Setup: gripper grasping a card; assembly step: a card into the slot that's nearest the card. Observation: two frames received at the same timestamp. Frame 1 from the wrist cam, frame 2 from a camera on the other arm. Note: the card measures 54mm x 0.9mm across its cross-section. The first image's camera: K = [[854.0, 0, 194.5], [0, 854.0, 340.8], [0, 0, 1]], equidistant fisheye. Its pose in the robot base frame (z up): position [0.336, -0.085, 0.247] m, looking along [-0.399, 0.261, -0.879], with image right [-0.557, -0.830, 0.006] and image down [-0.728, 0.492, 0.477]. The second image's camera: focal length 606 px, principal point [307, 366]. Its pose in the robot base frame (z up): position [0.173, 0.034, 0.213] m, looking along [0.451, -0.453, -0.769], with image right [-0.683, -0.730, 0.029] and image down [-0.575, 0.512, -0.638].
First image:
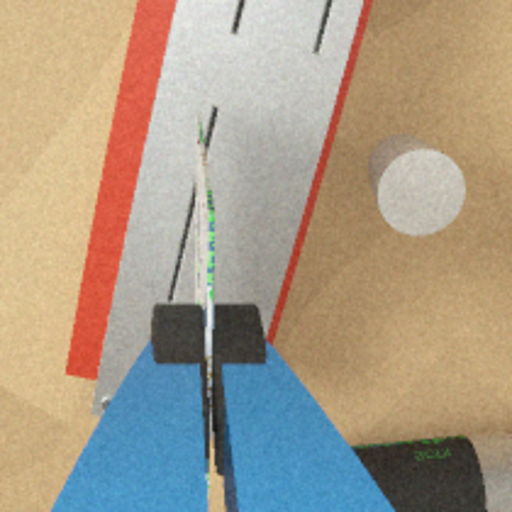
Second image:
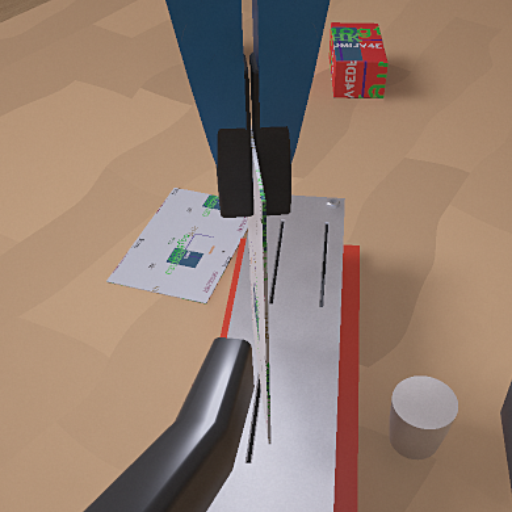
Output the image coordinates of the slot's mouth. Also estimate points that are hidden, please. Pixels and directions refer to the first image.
[191, 209]

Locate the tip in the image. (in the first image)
[197, 221]

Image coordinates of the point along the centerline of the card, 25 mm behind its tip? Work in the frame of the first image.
[199, 254]

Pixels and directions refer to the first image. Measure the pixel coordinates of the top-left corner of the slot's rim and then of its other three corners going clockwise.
[212, 111], [217, 112], [172, 299], [168, 298]

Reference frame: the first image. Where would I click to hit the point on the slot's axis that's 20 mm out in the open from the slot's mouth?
[192, 237]

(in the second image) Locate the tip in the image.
[261, 380]

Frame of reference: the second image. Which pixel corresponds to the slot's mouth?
[258, 395]

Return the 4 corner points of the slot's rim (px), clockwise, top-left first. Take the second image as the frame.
[264, 340], [267, 340], [250, 459], [247, 458]

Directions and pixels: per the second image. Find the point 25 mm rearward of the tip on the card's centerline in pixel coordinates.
[259, 327]

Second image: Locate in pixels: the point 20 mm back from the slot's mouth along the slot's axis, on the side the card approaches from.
[256, 358]

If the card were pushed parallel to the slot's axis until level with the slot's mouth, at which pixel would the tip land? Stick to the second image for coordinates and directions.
[261, 395]

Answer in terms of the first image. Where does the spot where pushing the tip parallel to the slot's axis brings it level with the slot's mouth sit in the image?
[196, 209]

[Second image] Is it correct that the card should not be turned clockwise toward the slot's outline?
No

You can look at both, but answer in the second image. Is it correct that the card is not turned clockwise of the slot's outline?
Yes

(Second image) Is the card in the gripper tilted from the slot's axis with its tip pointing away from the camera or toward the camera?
toward

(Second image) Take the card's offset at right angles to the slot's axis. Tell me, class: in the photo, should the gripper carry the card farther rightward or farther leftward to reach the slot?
It should carry it farther leftward.

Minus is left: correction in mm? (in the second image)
-1 mm
